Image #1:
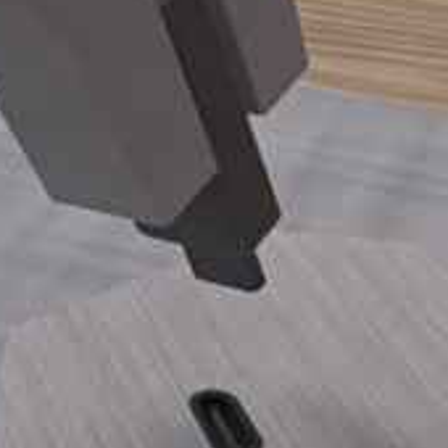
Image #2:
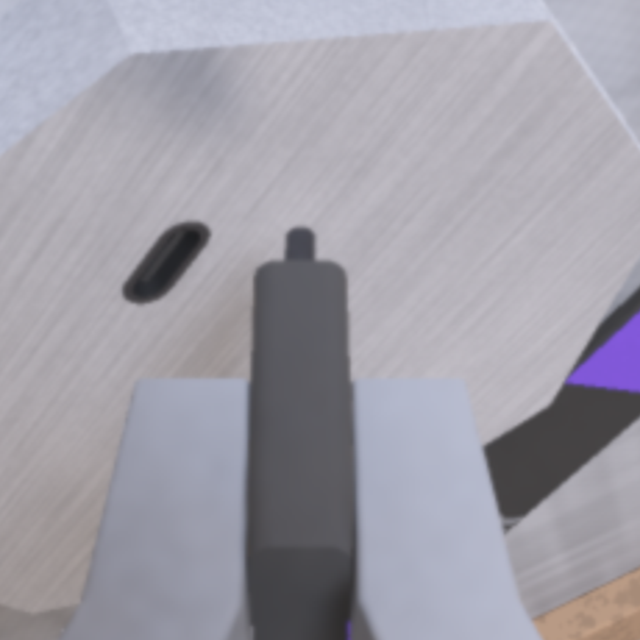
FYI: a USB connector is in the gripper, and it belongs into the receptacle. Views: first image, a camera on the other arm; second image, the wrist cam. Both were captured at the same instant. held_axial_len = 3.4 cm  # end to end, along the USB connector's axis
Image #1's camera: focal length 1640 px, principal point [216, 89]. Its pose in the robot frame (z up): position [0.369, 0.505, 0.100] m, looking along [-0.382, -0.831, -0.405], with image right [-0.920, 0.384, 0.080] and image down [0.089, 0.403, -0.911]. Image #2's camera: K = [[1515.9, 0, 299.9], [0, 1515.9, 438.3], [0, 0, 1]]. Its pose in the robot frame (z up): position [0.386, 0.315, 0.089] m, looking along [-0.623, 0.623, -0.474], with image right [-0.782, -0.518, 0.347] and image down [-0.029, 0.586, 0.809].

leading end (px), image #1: [230, 279]
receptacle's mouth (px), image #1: [225, 422]
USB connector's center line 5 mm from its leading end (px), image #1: [215, 240]
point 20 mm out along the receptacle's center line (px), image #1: [244, 231]
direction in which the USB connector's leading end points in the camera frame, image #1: [0.28, 0.79, 0.54]
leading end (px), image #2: [300, 264]
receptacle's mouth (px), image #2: [165, 263]
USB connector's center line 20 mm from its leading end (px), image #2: [300, 449]
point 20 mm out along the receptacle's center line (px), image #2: [242, 453]
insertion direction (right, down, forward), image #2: [-0.35, -0.81, 0.47]
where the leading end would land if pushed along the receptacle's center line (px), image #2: [264, 186]
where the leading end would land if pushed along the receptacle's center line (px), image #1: [222, 355]

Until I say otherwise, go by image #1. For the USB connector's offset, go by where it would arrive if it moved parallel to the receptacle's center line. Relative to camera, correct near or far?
Near

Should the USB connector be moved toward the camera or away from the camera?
toward the camera

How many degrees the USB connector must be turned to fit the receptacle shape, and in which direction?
34° clockwise

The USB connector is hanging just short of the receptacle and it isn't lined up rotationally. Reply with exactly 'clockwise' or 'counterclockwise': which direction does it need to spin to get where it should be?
clockwise

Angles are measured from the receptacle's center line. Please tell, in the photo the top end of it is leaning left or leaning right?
left

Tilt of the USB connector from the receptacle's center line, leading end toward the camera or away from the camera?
away

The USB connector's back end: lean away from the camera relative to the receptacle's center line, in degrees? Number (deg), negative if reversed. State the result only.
-12

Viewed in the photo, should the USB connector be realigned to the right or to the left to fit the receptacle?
Right
